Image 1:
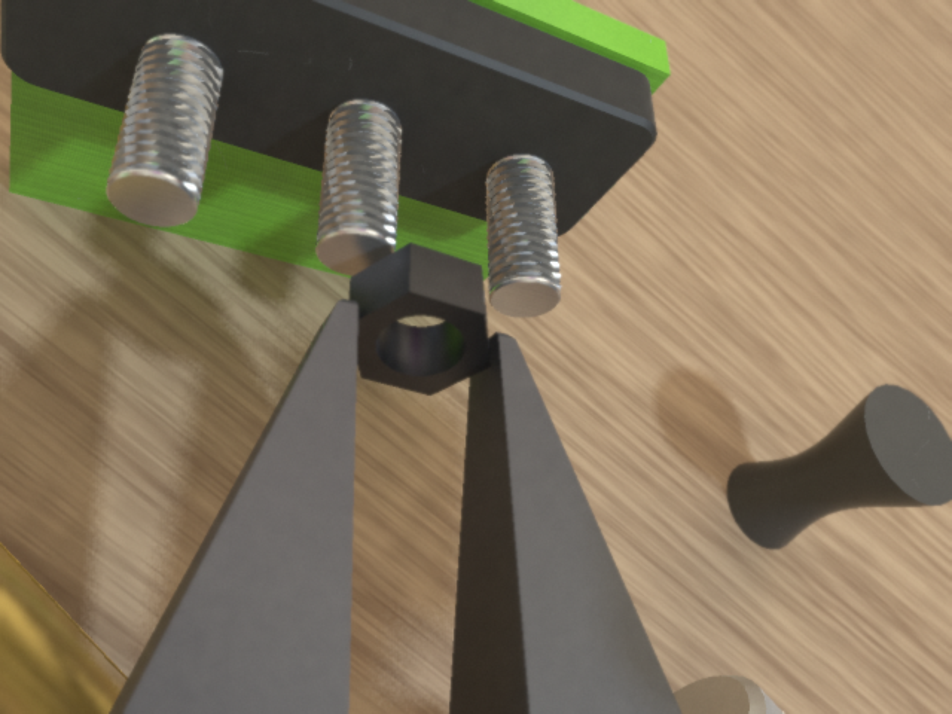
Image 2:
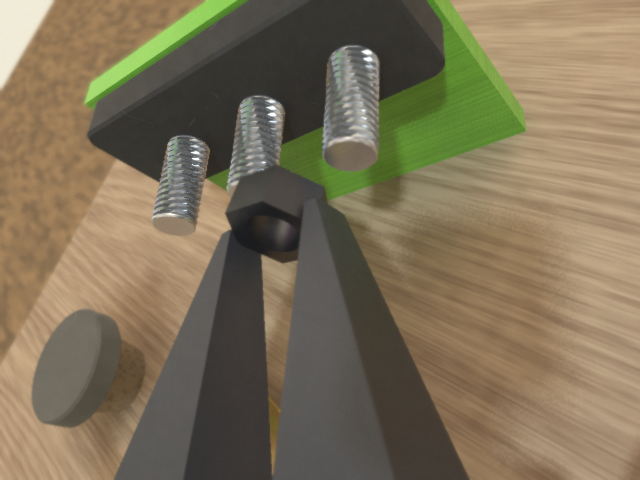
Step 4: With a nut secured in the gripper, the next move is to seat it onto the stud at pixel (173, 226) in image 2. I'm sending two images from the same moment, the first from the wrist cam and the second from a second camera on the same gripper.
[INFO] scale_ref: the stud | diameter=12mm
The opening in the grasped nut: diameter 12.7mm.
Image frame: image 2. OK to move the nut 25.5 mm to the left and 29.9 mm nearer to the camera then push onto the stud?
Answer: Not yet. That move goes the wrong way. Tilt the nut's rear end 12° to the right and 5° further from the camera, pivoting on its leading end. Move the nut 25.5 mm to the left and 29.9 mm further from the camera. Then guide it straight on.
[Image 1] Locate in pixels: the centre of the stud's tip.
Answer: (152, 201)
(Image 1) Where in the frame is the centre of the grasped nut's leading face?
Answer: (420, 297)
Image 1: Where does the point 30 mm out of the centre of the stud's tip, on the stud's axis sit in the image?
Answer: (107, 406)
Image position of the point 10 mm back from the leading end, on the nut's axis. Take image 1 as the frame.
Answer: (420, 346)
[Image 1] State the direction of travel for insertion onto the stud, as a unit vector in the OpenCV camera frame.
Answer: [-0.01, -0.88, 0.48]
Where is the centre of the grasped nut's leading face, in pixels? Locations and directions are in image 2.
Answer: (286, 198)
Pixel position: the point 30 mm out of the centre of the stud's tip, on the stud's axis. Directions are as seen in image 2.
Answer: (152, 336)
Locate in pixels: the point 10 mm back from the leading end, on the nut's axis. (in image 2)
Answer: (273, 233)
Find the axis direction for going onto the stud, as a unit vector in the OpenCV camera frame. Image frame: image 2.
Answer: [0.05, -0.89, 0.45]
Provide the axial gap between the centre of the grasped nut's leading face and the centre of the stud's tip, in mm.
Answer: 3.8
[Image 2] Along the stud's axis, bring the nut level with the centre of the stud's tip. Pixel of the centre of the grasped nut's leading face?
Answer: (287, 183)
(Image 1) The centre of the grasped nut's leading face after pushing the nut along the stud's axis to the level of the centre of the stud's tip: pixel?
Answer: (421, 275)
